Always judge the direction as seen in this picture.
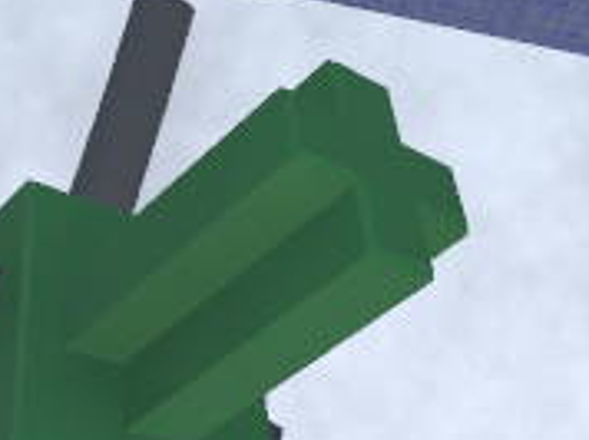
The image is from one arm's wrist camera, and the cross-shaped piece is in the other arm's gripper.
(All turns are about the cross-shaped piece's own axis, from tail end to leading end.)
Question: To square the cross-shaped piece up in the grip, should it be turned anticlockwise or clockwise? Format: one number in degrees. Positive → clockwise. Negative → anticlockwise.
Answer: 17
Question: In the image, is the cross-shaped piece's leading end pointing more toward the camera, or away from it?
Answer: toward
